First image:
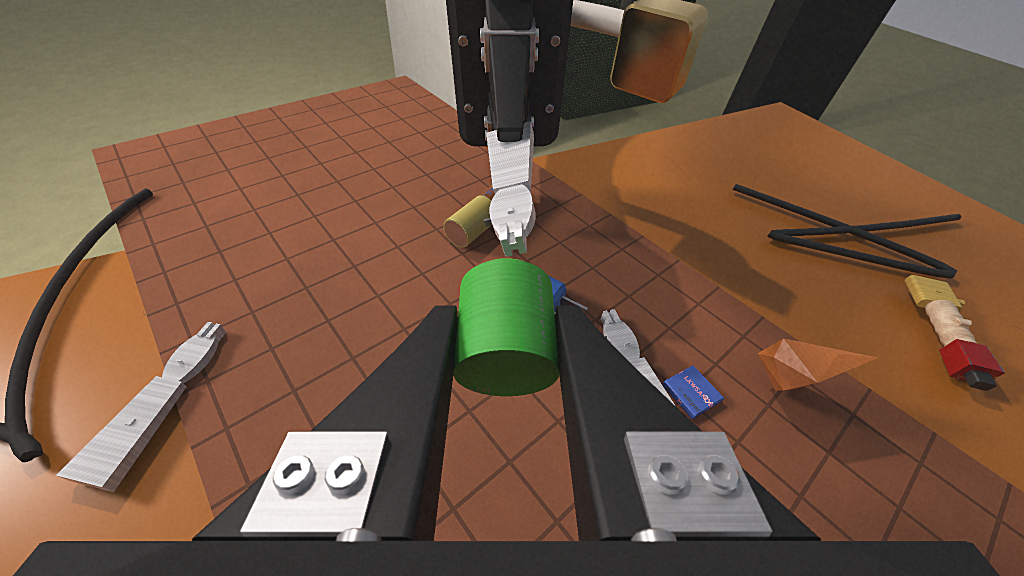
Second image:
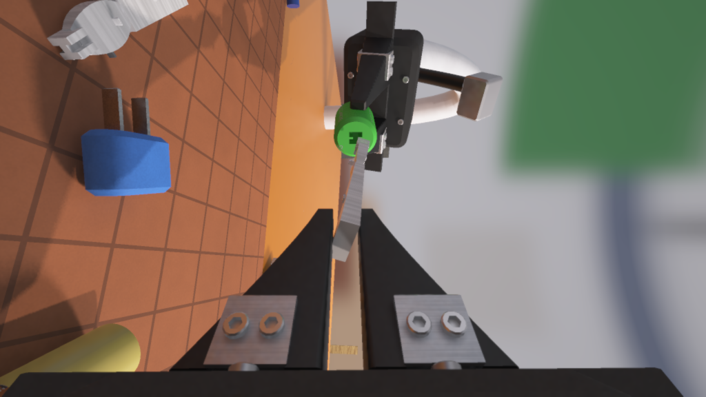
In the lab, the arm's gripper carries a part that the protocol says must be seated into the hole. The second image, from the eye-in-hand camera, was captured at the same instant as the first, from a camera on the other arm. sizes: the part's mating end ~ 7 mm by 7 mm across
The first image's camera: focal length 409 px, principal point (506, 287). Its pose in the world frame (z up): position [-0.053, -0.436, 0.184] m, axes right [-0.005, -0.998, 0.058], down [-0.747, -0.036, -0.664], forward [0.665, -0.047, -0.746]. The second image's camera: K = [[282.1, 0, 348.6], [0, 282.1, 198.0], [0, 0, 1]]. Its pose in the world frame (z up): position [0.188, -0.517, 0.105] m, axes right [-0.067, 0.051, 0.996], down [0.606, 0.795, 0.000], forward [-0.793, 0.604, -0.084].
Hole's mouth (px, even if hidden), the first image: (508, 282)
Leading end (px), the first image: (513, 246)
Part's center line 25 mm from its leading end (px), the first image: (512, 201)
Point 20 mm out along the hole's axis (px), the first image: (507, 234)
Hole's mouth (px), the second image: (355, 138)
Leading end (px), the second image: (362, 143)
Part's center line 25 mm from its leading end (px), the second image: (358, 166)
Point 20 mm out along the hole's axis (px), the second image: (356, 153)
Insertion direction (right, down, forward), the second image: [-0.01, -0.60, 0.80]
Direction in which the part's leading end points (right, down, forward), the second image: [0.13, -0.60, 0.79]
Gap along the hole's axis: 11.2 mm
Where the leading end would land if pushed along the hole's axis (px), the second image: (361, 135)
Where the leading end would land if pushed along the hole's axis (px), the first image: (514, 275)
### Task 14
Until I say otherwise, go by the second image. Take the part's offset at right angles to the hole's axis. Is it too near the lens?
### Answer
Yes
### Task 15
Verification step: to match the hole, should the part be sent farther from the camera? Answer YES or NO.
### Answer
YES
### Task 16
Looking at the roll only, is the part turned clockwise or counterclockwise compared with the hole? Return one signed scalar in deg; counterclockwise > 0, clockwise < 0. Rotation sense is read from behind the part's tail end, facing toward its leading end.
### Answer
-15
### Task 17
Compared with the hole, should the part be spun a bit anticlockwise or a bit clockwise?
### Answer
anticlockwise
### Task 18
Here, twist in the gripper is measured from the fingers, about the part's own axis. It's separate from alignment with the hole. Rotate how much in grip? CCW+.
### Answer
+15°
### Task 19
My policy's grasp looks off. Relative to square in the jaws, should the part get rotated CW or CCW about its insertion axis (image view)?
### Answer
CCW
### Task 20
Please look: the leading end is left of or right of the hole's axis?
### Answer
Right
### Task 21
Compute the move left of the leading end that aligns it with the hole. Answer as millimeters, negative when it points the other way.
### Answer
3.7
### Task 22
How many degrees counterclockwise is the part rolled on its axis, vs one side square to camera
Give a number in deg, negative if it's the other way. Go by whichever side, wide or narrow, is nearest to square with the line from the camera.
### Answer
-6
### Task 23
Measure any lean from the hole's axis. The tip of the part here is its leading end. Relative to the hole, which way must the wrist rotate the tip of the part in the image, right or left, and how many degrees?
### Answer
Left, 8 degrees
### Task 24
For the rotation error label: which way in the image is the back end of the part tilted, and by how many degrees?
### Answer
Left, 8°
